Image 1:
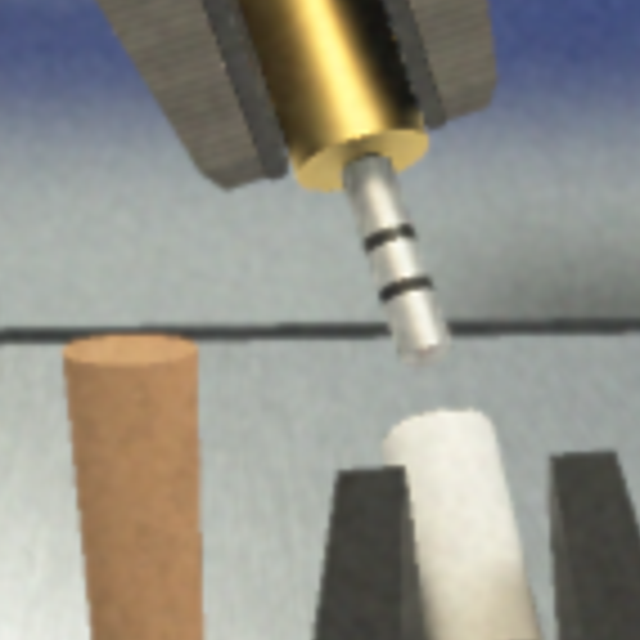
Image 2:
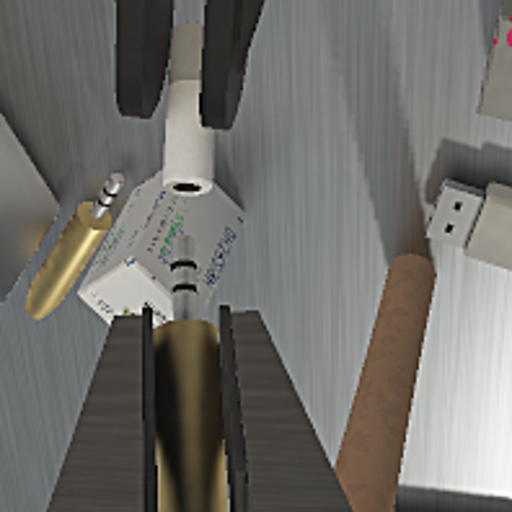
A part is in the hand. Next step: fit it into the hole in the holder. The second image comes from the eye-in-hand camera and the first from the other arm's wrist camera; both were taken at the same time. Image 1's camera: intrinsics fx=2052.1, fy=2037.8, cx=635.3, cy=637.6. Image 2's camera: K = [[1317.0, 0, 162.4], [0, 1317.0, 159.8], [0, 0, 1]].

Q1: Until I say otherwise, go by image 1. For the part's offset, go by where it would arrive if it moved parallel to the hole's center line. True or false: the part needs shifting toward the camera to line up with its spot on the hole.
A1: True
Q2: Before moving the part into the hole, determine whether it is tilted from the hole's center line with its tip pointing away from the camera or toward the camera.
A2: Away
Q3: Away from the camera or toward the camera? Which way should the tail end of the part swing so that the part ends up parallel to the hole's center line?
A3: Away
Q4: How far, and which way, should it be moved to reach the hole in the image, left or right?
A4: 1 mm left
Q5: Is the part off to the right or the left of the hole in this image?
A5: The right
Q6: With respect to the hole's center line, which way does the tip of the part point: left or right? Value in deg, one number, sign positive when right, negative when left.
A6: 5
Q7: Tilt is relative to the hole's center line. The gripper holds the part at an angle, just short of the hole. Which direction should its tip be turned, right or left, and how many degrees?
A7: Left, 5 degrees
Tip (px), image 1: (429, 361)
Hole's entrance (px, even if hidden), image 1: (435, 432)
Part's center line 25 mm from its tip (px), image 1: (312, 6)
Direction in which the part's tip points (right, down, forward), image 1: [0.31, 0.94, -0.10]
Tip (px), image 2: (182, 237)
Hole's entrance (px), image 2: (187, 187)
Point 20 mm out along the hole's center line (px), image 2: (180, 327)
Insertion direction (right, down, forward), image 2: [0.05, -0.94, 0.33]
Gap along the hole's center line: 6 mm
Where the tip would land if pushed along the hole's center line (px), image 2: (184, 195)
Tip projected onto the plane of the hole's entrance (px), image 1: (449, 450)
